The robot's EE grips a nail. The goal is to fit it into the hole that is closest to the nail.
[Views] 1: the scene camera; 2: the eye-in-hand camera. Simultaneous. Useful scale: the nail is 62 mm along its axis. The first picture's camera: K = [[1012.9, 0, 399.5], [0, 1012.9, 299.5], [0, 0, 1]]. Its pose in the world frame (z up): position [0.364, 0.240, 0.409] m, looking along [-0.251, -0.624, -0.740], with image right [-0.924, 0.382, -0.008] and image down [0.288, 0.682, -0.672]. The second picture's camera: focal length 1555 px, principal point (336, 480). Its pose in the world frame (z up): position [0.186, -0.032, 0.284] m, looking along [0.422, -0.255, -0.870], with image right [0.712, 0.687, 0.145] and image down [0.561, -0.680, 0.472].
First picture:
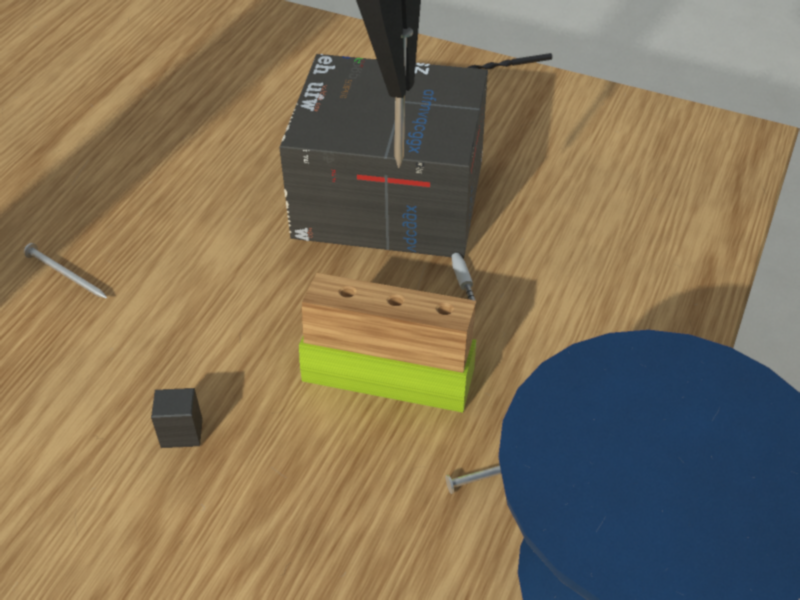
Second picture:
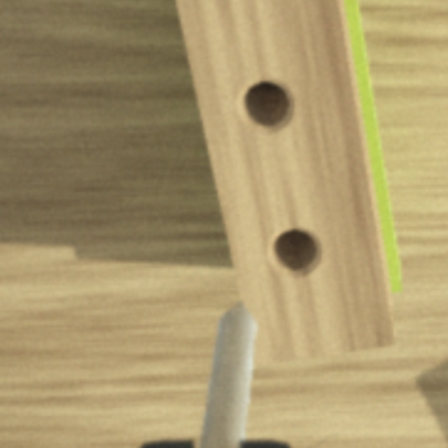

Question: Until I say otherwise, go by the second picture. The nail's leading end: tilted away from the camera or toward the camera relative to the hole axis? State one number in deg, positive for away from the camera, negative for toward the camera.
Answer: -0.7
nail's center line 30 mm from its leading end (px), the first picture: (400, 105)
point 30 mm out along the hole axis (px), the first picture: (397, 249)
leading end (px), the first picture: (398, 167)
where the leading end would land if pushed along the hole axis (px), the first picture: (394, 300)
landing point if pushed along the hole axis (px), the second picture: (266, 108)
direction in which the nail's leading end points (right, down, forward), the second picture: [0.00, -0.51, 0.86]
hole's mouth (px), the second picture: (266, 105)
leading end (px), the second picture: (240, 303)
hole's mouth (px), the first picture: (395, 300)
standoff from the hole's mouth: 7.36 cm
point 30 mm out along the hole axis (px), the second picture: (257, 170)
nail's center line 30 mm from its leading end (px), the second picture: (222, 435)
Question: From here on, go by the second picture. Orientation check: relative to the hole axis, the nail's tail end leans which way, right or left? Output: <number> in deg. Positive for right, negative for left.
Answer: 0.1
